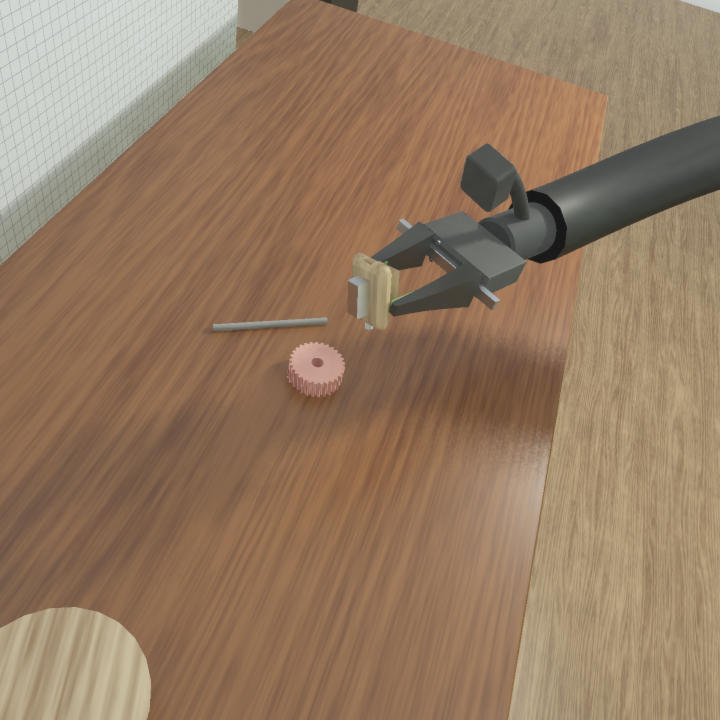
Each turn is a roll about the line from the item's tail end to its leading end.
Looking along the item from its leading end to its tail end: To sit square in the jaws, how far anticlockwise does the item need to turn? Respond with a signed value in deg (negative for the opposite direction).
-16
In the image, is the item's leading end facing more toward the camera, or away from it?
Toward
